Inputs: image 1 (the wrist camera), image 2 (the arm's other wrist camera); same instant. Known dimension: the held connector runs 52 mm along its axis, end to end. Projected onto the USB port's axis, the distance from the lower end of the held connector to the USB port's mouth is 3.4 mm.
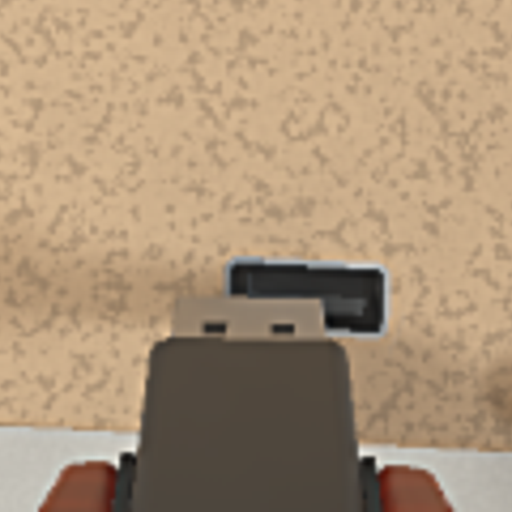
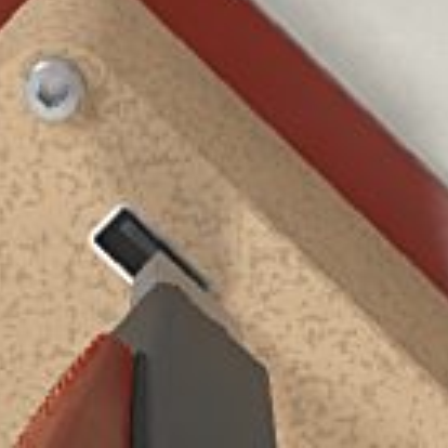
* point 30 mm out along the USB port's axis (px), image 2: (138, 416)
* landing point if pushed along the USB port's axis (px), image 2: (187, 287)
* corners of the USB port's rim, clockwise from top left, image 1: (231, 261), (385, 269), (382, 333), (228, 325)
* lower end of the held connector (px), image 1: (248, 324)
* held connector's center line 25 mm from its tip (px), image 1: (247, 496)
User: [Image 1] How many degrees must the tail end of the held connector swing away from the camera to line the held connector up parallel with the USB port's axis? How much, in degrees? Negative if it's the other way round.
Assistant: -0.7
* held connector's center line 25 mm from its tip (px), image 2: (186, 433)
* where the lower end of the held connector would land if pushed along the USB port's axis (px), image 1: (249, 305)
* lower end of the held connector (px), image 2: (187, 302)
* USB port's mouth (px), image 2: (150, 263)
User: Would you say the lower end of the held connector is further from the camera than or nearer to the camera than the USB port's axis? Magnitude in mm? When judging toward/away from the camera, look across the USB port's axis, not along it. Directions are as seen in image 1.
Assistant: further, 0.6 mm
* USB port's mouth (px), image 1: (306, 297)
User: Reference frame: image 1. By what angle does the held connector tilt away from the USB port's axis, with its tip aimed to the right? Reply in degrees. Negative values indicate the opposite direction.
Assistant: -0.1
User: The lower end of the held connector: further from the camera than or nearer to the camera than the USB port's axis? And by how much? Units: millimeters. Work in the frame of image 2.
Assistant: further, 2.4 mm
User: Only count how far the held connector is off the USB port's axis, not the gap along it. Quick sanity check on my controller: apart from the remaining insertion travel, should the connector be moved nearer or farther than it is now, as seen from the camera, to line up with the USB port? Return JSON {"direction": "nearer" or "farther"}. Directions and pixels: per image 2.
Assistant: {"direction": "nearer"}
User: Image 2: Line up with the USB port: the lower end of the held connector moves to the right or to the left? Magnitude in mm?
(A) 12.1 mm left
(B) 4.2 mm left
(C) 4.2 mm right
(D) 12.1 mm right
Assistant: B
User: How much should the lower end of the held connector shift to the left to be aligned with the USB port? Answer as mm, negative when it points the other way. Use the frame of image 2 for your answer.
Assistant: 4.2
